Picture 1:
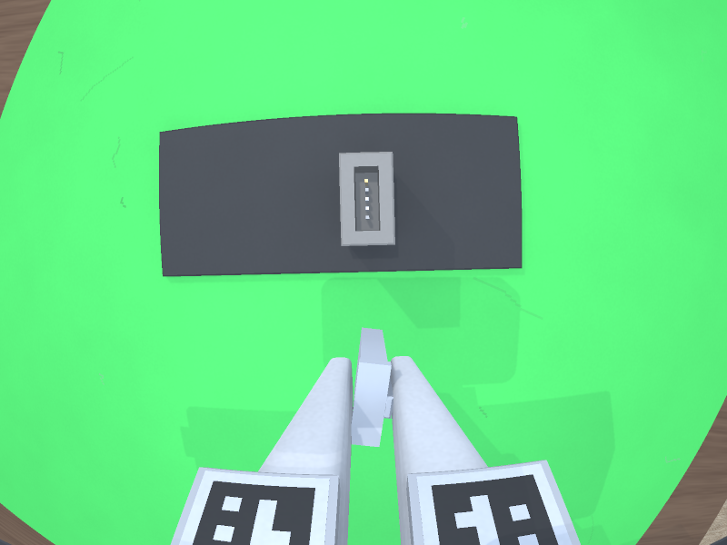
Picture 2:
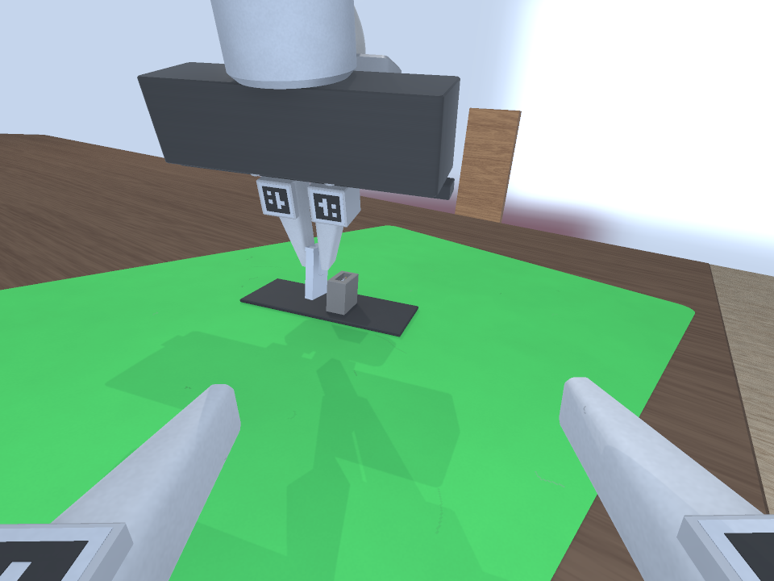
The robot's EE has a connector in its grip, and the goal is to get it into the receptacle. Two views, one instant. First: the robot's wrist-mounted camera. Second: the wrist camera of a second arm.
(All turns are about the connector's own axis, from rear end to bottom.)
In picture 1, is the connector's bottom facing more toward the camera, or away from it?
away

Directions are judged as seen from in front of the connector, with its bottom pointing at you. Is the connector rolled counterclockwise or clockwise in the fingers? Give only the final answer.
counterclockwise

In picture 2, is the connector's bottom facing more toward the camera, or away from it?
away

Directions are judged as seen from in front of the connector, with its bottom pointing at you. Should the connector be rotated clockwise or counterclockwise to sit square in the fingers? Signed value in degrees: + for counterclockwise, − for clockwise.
-8
